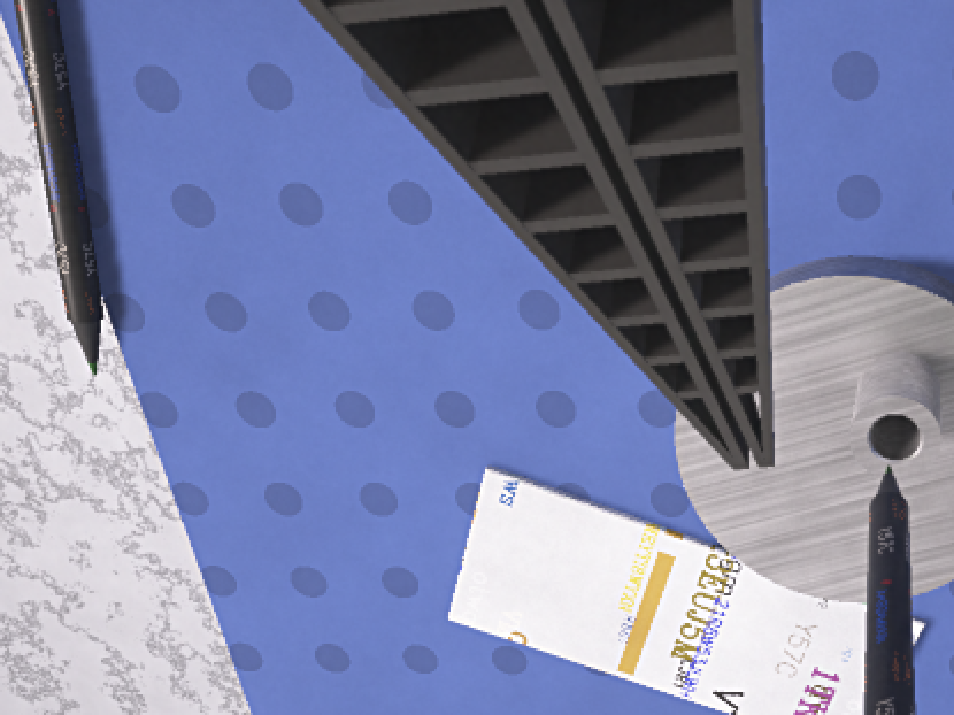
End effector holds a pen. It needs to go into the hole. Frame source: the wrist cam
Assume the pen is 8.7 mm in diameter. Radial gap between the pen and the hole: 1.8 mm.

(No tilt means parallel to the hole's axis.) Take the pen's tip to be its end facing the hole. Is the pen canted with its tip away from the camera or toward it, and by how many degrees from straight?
Tip toward the camera, 3°

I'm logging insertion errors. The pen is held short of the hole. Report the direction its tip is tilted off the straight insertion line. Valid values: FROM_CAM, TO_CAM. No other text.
TO_CAM

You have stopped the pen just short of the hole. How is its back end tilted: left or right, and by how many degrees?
Right, 3°

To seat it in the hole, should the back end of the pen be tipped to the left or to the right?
left

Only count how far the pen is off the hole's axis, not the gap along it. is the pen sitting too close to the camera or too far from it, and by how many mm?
too far from the camera, 1.3 mm

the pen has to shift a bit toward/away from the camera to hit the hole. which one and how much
toward, 1.3 mm

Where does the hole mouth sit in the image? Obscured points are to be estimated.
(895, 438)

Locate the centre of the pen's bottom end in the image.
(888, 467)

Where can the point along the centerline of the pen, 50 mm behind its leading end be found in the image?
(889, 597)

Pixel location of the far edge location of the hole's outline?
(893, 461)

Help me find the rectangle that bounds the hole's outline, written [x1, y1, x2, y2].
[870, 415, 920, 461]

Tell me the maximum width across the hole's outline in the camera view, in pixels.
51 px

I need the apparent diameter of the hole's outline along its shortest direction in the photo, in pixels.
45 px

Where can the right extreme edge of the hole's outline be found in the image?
(920, 440)

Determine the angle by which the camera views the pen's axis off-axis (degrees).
30°

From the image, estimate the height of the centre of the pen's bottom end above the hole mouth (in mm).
13.0 mm

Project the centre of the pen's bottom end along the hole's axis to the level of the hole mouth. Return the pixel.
(891, 443)

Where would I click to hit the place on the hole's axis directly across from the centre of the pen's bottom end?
(893, 462)
